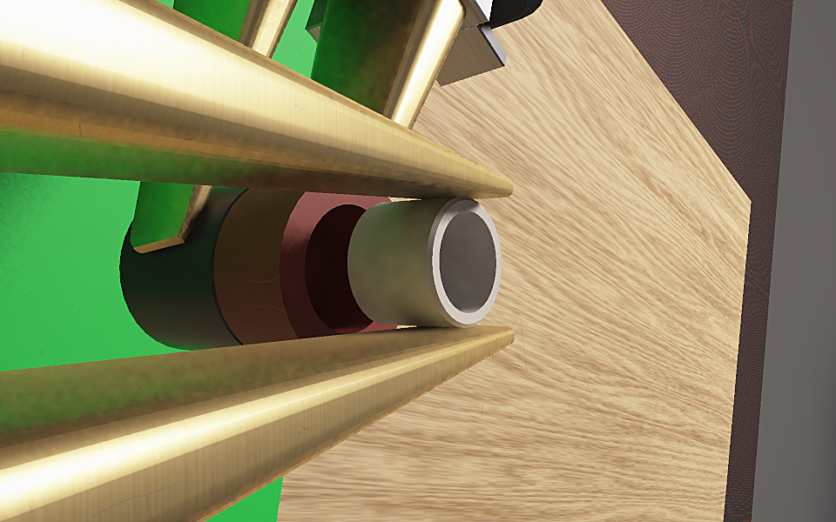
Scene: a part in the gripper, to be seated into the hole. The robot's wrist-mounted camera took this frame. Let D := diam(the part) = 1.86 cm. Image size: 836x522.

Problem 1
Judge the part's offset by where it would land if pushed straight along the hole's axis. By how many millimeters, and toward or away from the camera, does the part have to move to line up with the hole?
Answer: 1.5 mm toward the camera.
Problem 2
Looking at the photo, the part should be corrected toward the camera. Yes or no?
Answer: Yes
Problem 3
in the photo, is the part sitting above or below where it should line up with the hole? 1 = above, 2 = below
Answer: 1
